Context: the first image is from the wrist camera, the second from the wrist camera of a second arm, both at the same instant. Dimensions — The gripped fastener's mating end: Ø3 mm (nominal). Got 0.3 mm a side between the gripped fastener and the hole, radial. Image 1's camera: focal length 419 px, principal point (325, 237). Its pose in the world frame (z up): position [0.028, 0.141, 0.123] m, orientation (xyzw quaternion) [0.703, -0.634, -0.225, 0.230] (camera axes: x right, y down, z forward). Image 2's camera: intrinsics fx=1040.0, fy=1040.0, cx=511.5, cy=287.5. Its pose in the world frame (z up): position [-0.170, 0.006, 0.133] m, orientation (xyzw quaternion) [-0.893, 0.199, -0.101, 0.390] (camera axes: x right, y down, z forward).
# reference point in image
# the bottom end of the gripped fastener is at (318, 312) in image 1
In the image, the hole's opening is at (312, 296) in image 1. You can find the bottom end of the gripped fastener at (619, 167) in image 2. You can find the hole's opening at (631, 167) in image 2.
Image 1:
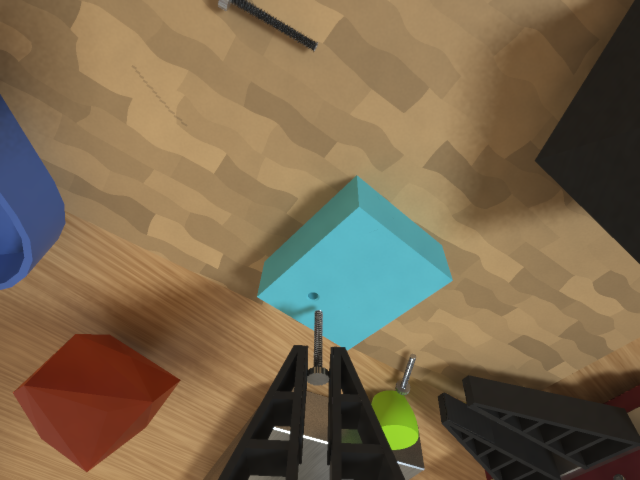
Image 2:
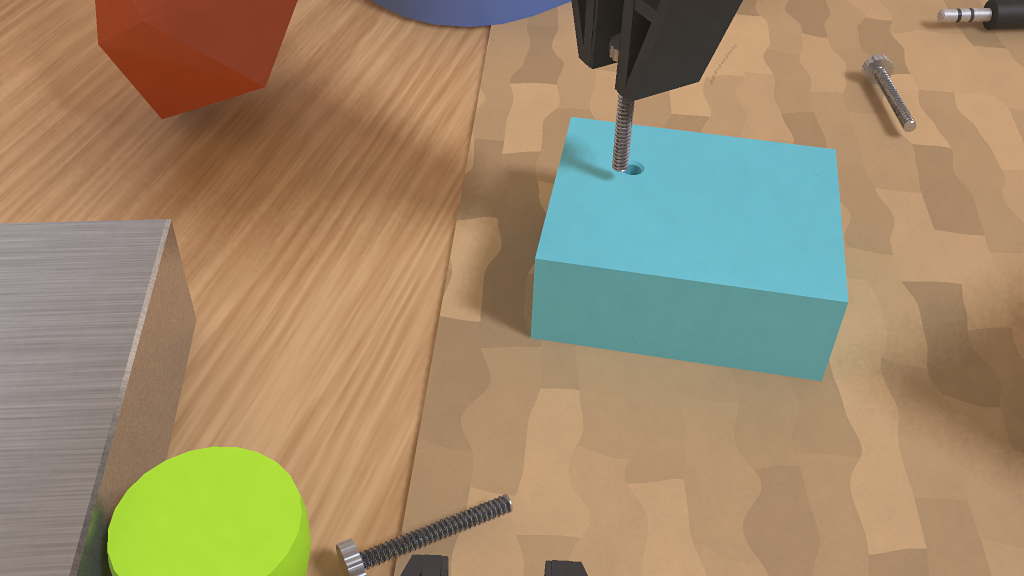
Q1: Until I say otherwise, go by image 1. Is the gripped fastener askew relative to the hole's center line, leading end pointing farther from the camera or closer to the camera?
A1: closer
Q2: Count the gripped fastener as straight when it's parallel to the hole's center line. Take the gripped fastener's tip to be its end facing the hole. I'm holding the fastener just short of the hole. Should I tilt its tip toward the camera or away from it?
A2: Away from the camera.
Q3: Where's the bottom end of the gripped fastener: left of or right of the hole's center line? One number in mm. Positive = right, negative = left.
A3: 2.3
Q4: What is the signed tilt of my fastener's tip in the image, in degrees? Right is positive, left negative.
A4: -2°
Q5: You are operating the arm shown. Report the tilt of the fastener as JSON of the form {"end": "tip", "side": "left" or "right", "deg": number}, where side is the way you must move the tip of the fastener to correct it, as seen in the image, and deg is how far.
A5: {"end": "tip", "side": "right", "deg": 2}
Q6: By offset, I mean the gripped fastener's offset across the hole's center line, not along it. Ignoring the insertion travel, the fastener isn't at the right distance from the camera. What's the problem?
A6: It's too far from the camera.
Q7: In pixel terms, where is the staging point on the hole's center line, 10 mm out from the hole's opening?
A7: (311, 318)
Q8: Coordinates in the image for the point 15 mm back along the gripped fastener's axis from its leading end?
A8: (318, 348)
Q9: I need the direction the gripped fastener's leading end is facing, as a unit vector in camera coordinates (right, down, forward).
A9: [0.00, -0.65, 0.76]
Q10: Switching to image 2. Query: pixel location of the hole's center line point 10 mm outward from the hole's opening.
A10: (637, 122)
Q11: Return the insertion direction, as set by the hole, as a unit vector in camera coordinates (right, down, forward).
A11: [-0.03, 0.74, 0.68]
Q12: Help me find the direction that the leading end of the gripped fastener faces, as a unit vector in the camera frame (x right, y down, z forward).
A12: [0.00, 0.70, 0.71]
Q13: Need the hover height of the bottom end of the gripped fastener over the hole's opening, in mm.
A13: 2.9
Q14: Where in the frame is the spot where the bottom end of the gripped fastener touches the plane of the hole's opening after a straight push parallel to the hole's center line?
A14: (618, 180)
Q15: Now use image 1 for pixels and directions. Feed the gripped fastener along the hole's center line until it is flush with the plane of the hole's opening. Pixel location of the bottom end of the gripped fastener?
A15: (318, 306)
